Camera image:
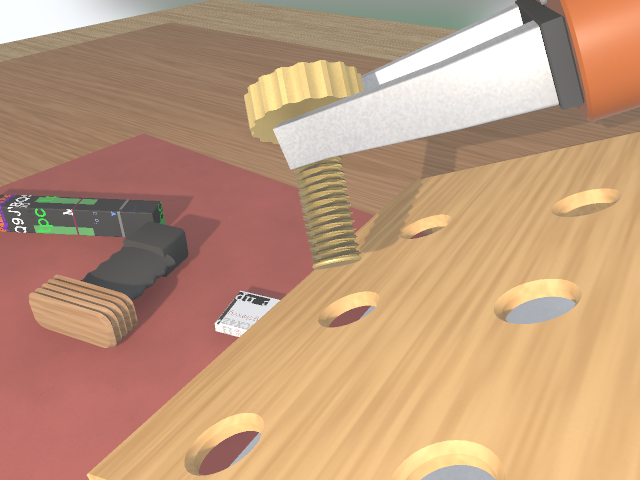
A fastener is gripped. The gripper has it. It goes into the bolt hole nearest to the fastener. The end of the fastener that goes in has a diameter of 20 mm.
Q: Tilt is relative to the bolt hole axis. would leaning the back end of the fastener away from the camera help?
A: no
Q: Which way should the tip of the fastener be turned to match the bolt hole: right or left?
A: Right
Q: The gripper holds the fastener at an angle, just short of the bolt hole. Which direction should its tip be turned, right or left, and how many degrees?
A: Right, 12 degrees
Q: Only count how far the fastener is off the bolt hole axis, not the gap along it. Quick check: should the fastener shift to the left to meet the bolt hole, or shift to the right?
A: It should shift to the left.
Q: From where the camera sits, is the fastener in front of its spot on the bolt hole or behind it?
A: behind
